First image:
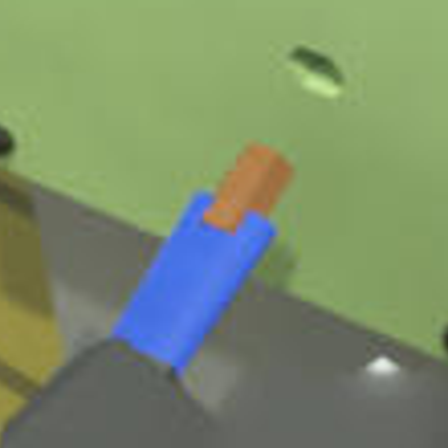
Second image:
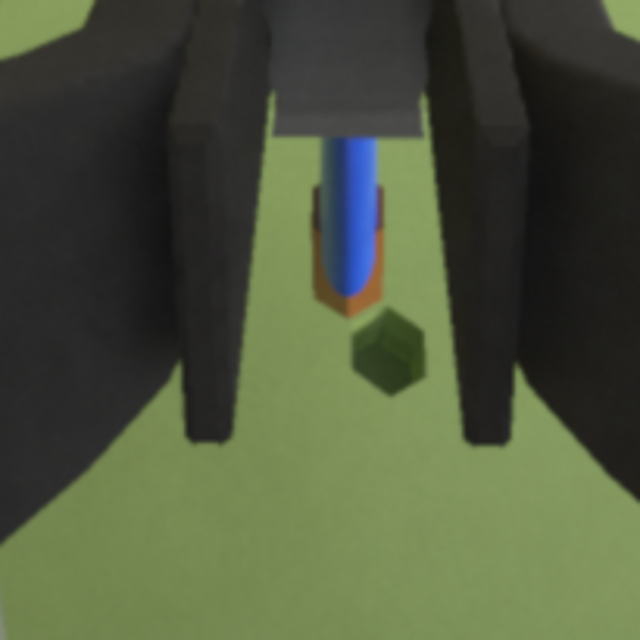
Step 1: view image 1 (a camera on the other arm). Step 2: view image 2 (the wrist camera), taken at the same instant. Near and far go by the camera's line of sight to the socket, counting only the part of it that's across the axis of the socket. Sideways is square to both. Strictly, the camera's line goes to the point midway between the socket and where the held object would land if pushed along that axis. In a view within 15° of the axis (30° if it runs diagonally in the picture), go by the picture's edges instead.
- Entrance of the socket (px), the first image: [316, 72]
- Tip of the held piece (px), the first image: [269, 159]
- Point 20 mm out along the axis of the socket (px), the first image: [199, 225]
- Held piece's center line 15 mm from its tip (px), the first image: [185, 291]
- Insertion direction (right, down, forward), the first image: [0.44, -0.64, 0.62]
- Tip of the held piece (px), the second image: [347, 280]
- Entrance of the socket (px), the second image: [388, 349]
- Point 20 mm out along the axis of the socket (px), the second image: [442, 195]
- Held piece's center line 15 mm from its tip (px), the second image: [347, 153]
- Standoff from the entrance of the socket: 0.008 m
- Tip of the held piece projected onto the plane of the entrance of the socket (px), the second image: [331, 337]
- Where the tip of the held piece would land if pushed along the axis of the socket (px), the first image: [314, 101]
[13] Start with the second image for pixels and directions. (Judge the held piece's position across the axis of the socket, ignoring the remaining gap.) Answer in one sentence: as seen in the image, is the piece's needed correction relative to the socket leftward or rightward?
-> Its needed correction is rightward.
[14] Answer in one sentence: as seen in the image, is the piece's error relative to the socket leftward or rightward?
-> Its error is leftward.
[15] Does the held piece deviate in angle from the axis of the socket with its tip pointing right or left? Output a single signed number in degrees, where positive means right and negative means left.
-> 8
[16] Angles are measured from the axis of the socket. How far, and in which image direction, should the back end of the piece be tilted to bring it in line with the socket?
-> 8° to the right
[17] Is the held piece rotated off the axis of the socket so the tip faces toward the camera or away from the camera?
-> Away
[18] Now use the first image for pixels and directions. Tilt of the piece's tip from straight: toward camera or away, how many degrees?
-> Toward, 8°
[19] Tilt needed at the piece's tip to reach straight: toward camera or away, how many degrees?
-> Away, 8°
